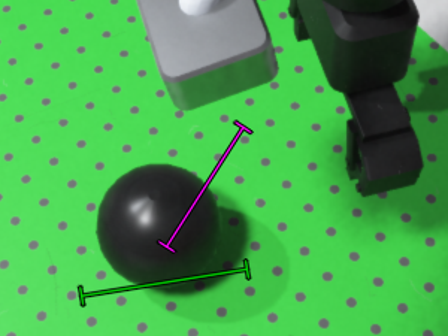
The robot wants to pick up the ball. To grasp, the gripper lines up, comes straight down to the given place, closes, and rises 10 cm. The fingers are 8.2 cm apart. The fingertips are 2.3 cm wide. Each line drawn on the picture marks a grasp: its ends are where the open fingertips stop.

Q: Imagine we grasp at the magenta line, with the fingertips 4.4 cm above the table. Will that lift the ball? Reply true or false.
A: false
